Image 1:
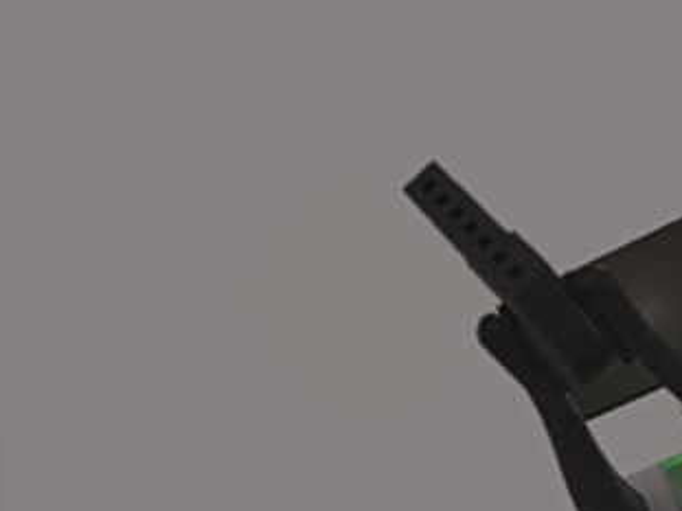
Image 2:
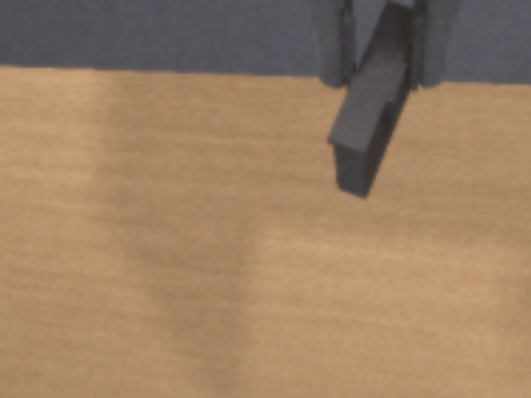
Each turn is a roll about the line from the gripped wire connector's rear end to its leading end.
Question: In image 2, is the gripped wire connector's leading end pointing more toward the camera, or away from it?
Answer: away
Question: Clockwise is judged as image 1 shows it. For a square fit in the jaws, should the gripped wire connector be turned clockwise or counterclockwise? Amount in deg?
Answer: clockwise, 21 deg
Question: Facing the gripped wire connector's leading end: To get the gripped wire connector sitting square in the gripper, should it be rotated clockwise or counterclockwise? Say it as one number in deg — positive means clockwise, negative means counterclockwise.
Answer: 21
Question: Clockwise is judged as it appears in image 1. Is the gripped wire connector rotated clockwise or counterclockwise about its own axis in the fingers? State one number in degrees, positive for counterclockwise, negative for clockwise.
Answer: 21
